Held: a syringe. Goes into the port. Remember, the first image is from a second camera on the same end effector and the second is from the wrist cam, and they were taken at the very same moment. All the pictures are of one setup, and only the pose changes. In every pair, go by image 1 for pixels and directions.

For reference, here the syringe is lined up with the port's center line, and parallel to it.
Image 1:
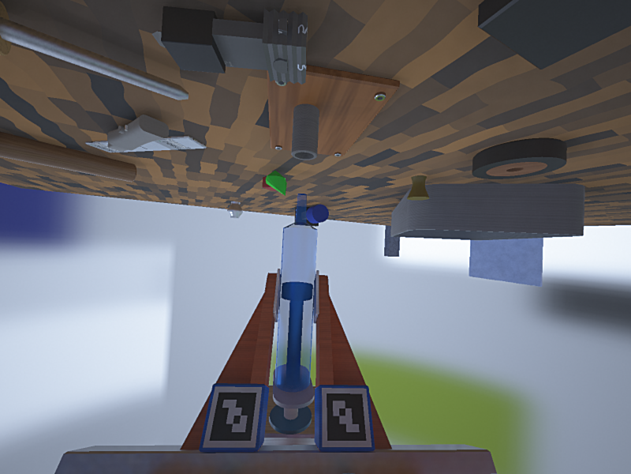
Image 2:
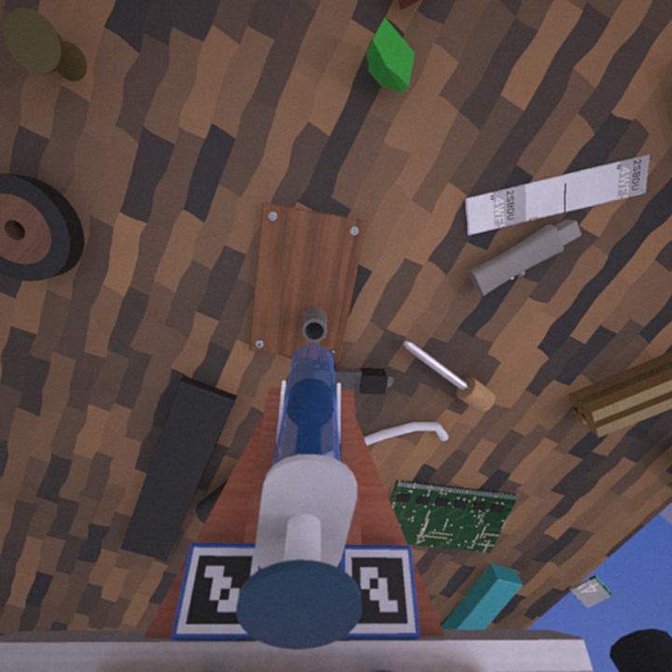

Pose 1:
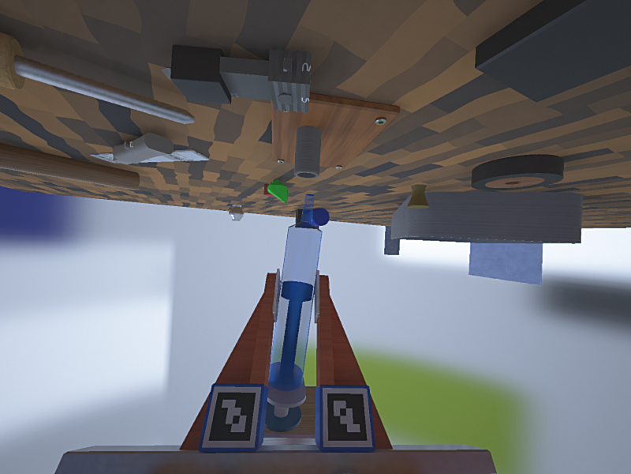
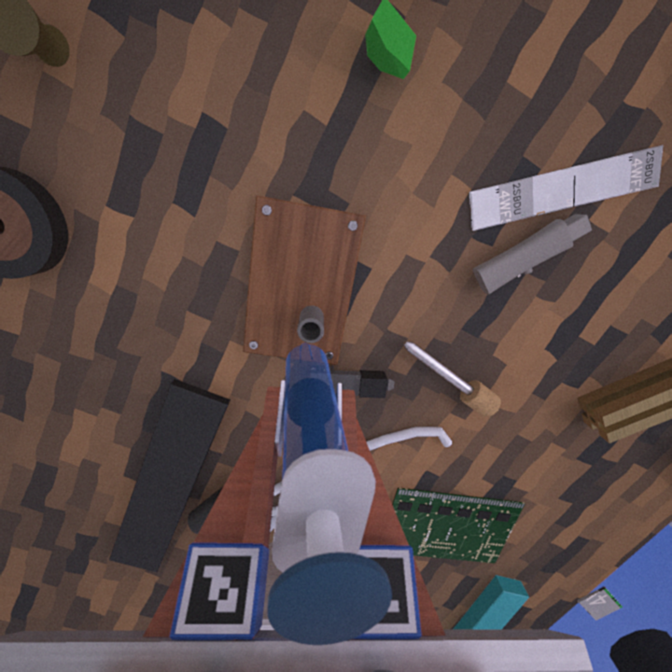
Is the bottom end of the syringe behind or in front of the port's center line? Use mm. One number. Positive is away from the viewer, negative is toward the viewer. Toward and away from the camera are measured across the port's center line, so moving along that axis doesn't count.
-3.7
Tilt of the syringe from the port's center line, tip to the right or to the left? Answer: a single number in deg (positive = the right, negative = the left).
5
